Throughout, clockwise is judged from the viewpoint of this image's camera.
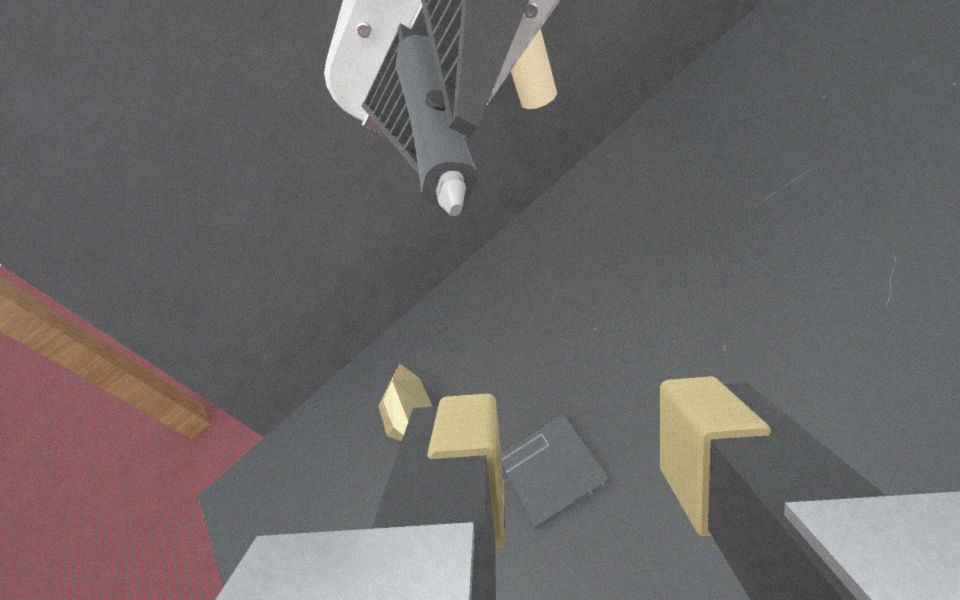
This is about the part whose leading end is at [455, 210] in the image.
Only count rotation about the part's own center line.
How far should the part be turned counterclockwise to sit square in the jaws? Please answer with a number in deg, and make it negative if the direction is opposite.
-15

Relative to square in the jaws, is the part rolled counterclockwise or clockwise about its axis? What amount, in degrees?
15° counterclockwise
